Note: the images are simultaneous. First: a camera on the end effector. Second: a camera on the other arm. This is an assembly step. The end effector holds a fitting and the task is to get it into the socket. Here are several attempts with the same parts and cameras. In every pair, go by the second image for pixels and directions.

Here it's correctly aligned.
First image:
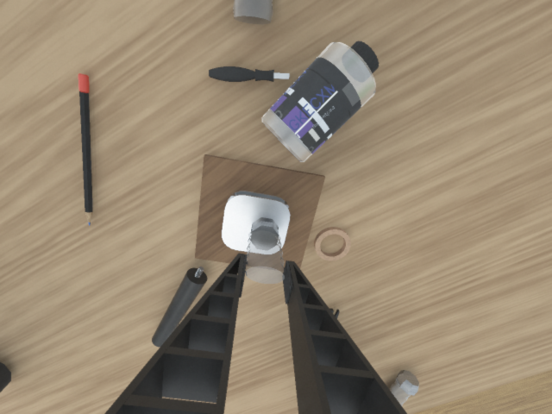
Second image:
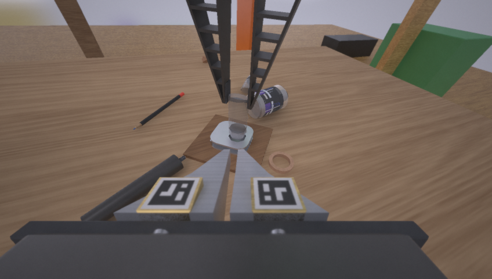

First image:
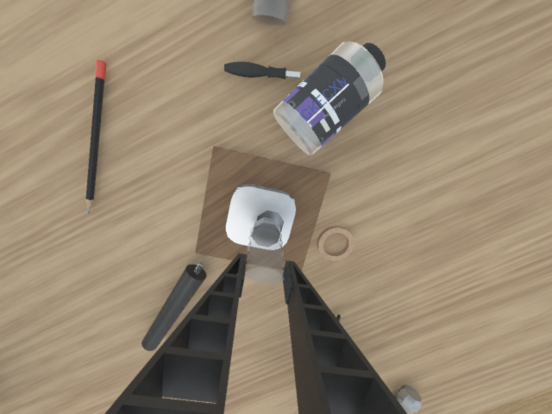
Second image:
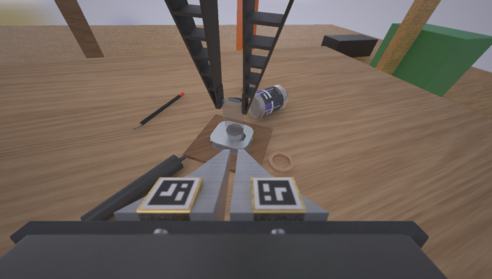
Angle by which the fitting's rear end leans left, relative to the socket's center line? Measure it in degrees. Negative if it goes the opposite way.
4

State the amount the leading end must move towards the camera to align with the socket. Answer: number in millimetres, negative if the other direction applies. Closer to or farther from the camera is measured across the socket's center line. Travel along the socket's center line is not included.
-1.7

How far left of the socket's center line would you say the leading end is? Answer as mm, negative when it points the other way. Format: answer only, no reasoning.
3.3

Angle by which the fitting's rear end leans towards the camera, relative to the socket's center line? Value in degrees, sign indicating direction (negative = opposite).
9

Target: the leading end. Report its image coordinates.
(235, 135)

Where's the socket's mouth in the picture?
(237, 136)

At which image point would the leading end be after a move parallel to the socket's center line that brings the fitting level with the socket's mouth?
(235, 136)

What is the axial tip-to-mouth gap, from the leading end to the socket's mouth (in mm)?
1.8

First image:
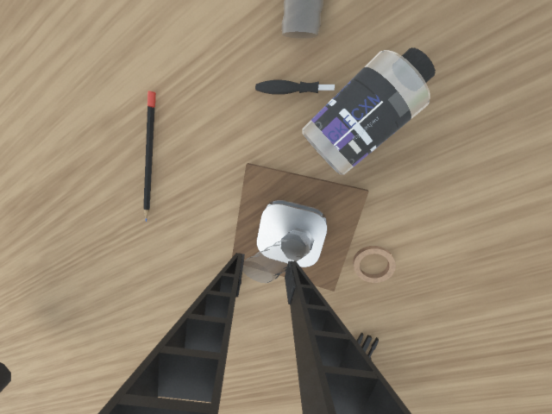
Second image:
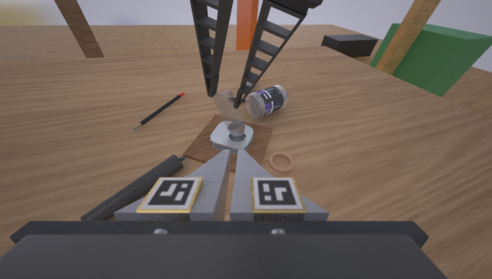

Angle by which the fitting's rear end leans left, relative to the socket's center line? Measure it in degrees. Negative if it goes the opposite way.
22

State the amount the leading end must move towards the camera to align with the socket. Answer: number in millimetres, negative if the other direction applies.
1.9

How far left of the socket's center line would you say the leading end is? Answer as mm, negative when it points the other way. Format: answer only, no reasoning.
-1.7

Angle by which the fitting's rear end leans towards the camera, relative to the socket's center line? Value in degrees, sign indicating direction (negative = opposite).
-8

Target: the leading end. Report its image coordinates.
(238, 132)

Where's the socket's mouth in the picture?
(237, 136)

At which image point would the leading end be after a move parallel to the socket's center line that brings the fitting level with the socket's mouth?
(238, 135)

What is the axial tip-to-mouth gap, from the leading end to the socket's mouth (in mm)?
5.0

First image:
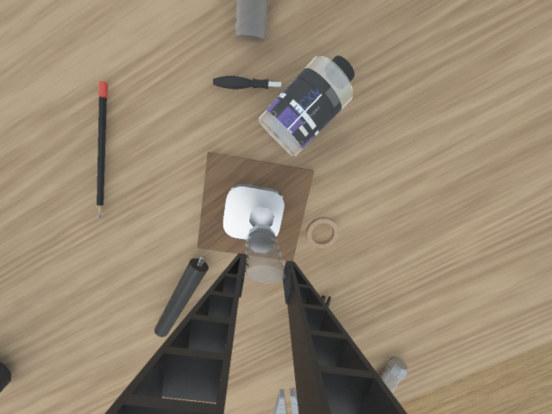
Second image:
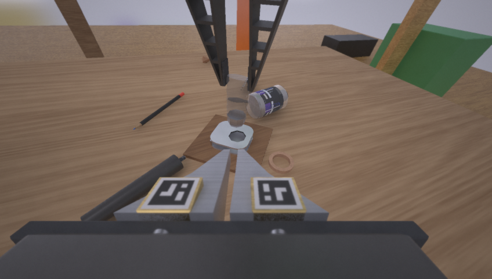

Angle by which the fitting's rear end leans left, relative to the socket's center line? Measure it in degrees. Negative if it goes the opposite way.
-1

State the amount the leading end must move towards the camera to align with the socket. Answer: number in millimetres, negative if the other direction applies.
-4.5

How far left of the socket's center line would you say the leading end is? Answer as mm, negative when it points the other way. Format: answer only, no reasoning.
2.3

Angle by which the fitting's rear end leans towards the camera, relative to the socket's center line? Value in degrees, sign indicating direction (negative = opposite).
1

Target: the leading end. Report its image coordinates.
(236, 123)

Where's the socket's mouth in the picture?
(237, 136)

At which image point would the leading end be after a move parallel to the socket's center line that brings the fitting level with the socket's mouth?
(235, 138)

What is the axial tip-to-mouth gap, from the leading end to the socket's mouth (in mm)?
29.0
